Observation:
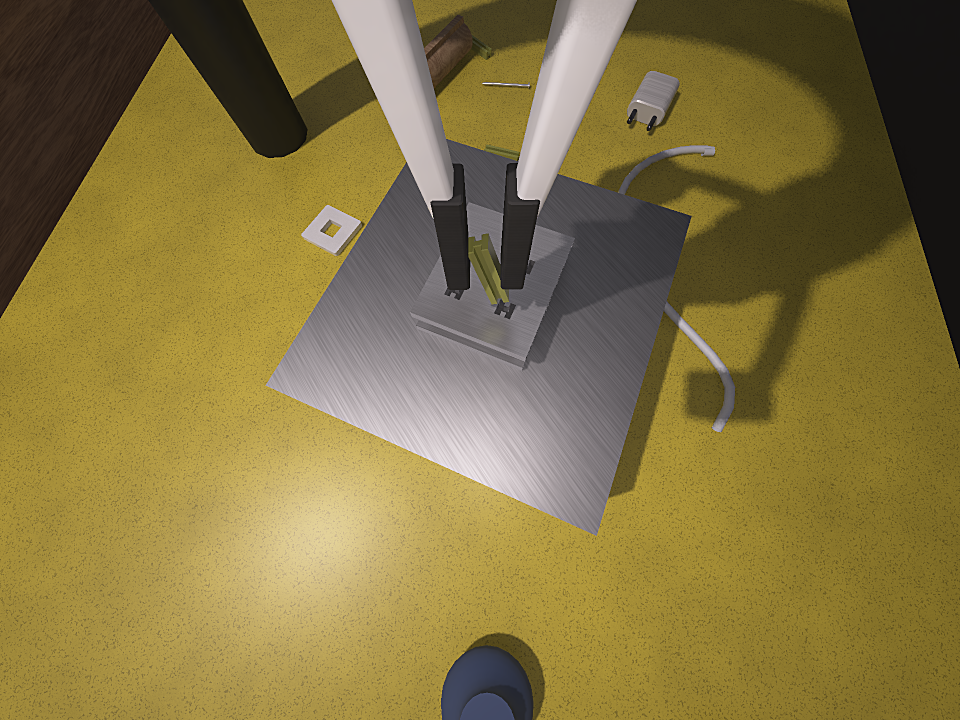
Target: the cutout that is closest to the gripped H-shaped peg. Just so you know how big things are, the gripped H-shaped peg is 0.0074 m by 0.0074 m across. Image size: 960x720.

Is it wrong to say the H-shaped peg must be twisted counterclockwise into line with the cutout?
Yes
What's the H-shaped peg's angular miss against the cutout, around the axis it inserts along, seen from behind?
23 degrees counterclockwise
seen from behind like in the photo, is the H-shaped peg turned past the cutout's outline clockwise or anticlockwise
anticlockwise
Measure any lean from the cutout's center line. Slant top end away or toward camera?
toward
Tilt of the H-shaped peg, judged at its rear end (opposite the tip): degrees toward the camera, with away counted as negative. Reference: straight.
-5°
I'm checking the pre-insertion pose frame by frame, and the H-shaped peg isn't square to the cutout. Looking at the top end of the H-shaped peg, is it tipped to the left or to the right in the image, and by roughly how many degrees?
To the left, about 17°
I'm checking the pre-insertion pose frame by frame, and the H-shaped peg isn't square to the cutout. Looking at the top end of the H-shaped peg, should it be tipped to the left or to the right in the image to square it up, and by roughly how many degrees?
To the right, about 17°
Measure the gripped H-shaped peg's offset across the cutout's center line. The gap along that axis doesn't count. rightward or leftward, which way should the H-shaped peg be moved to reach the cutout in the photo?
rightward
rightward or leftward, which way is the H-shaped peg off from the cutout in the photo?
leftward
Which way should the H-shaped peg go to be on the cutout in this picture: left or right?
right
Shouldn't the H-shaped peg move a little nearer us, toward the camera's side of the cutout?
No
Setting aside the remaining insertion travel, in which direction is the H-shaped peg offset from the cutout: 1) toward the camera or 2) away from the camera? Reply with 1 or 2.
1
